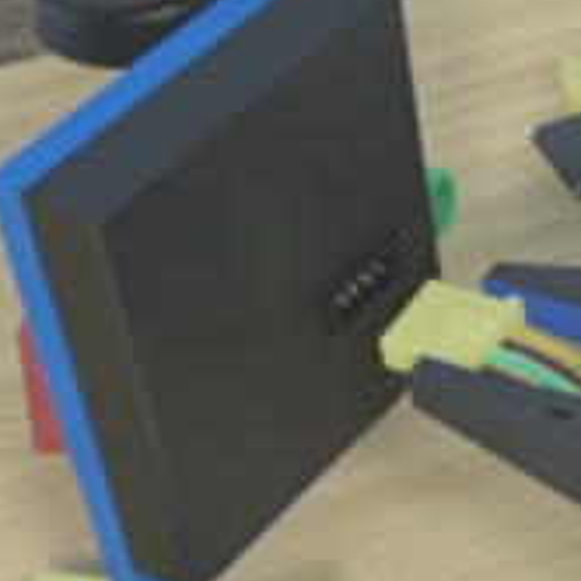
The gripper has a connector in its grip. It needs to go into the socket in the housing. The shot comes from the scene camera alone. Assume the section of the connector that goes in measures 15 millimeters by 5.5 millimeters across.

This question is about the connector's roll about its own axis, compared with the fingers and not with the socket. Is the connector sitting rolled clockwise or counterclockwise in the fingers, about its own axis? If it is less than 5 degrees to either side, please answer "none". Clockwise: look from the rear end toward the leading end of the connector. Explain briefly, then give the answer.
Across its leading end, its midline runs from [382, 353] to [432, 291]
Square in the fingers, that would run from [382, 354] to [432, 290]
So it's rolled about 2° clockwise
Answer: none
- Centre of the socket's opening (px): [369, 287]
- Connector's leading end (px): [408, 321]
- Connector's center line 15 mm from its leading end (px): [493, 347]
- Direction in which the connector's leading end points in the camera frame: [-0.87, -0.28, 0.40]
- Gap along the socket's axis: 8.9 mm
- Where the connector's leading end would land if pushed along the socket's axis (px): [362, 304]
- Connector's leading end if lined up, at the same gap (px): [415, 305]
